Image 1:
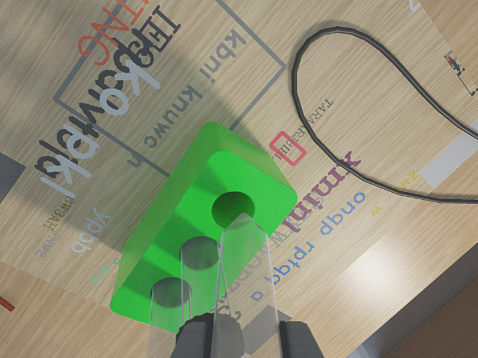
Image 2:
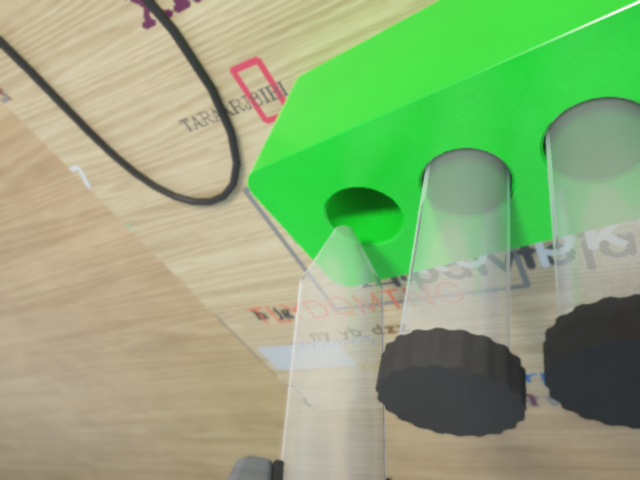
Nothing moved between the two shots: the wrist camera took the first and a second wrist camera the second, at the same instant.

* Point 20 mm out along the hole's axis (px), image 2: (349, 272)
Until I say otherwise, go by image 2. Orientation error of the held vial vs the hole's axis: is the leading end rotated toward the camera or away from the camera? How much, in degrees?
1 degree toward
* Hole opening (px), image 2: (363, 218)
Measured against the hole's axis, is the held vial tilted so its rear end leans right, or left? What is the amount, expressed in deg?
10 degrees right
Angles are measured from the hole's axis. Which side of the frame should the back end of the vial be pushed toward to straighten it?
Left
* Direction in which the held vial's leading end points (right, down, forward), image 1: [0.00, -0.45, 0.89]
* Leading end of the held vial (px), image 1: (244, 217)
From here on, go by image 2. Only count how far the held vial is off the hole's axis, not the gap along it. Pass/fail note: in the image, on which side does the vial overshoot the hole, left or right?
Left
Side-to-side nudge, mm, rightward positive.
4.4 mm
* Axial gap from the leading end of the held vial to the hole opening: 7.6 mm
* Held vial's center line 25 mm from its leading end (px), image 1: (244, 250)
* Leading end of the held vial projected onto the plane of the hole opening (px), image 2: (349, 212)
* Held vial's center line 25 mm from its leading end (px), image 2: (340, 309)
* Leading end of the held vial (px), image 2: (343, 231)
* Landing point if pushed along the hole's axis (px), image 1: (241, 209)
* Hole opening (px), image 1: (232, 211)
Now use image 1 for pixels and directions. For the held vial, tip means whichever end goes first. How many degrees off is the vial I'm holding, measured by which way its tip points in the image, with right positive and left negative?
10°
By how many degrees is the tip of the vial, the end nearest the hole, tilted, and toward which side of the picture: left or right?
10° to the right
